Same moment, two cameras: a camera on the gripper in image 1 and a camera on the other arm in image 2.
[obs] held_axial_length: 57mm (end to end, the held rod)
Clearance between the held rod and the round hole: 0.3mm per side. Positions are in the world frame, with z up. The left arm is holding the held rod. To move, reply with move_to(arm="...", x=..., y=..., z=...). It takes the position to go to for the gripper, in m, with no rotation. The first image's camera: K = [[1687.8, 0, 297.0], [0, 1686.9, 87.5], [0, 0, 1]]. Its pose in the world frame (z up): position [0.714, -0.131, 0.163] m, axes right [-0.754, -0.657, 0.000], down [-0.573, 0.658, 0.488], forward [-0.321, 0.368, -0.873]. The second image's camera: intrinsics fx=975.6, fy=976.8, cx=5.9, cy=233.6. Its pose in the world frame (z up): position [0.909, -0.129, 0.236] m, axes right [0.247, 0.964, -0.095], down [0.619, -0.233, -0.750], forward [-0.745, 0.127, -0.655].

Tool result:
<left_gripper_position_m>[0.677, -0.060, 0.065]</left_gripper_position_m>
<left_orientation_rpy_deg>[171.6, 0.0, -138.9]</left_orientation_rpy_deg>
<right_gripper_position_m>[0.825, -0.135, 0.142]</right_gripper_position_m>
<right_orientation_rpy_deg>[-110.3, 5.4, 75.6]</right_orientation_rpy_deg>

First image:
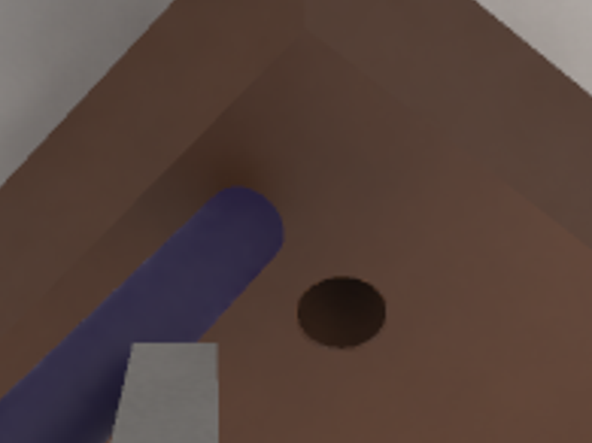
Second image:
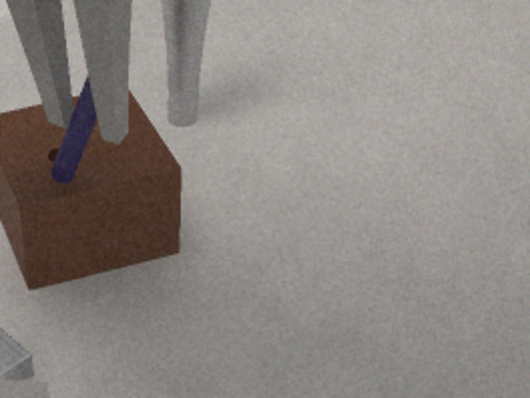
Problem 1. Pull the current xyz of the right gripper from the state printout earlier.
[0.825, -0.135, 0.142]
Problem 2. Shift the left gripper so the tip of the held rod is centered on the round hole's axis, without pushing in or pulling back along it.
move_to(arm="left", x=0.663, y=-0.057, z=0.065)
